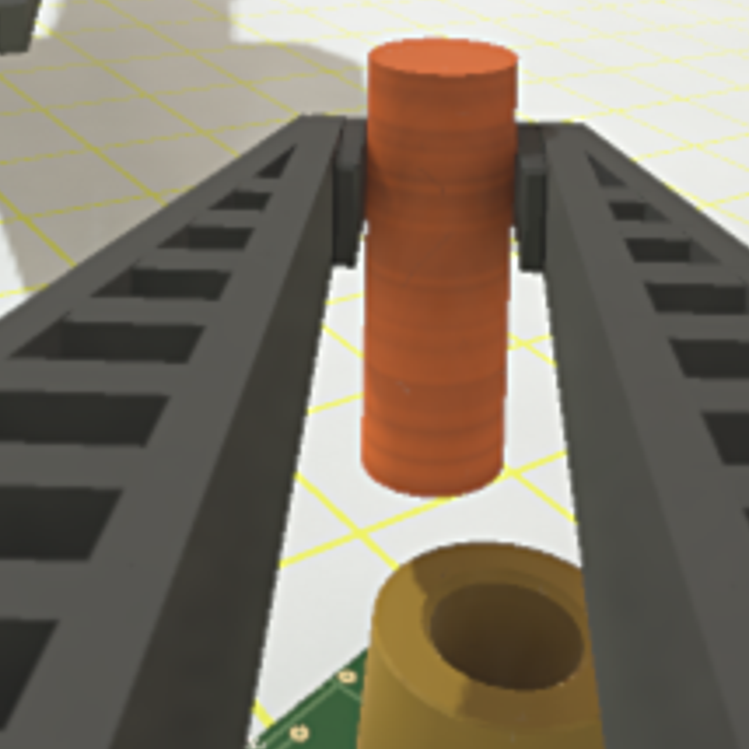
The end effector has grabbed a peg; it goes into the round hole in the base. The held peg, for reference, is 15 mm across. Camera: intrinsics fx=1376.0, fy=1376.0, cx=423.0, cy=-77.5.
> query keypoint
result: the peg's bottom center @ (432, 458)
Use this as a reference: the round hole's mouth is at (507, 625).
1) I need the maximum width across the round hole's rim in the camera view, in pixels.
157
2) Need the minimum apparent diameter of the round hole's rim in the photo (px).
105
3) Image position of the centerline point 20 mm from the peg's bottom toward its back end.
(437, 276)
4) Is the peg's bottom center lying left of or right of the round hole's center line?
Left
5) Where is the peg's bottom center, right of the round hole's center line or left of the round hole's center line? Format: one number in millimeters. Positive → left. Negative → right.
10
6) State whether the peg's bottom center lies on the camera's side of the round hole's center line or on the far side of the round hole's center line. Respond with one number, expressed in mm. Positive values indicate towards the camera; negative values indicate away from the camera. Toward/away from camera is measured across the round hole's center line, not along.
-10
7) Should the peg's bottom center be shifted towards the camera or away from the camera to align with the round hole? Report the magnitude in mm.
10 mm towards
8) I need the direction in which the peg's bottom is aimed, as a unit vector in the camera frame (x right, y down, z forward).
[-0.02, 0.99, 0.15]
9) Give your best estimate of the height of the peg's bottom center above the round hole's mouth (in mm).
10
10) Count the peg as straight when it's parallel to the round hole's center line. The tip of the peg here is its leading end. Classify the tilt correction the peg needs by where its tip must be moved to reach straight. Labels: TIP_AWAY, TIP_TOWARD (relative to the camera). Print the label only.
TIP_AWAY
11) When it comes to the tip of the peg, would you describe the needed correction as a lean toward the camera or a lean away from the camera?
Away
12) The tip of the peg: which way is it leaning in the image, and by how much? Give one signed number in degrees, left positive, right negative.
-5°
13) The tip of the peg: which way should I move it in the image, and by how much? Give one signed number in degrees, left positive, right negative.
5°
